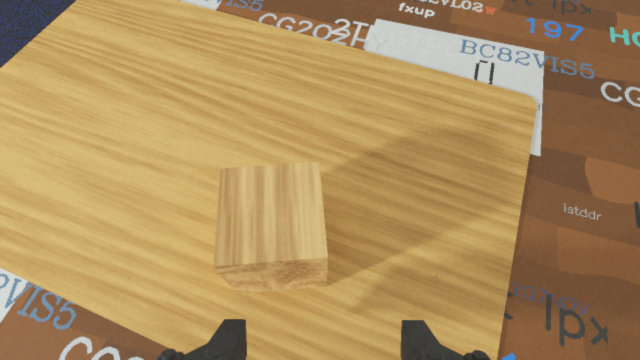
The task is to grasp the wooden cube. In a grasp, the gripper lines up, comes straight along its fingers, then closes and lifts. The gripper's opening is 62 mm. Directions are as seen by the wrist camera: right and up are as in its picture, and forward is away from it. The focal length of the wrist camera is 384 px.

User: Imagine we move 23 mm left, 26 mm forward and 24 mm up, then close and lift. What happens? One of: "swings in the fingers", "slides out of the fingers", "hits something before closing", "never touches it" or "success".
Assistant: success

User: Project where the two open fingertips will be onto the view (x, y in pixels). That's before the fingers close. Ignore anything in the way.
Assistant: (209, 263) and (340, 264)

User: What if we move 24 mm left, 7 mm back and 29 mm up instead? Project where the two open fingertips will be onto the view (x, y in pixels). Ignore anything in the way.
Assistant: (180, 269) and (342, 269)

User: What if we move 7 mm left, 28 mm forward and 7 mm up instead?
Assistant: (243, 299) and (374, 300)

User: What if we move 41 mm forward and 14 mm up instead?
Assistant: (261, 277) and (383, 277)

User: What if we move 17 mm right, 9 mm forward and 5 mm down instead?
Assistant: (290, 340) and (436, 340)

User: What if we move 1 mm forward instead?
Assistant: (247, 336) and (400, 337)
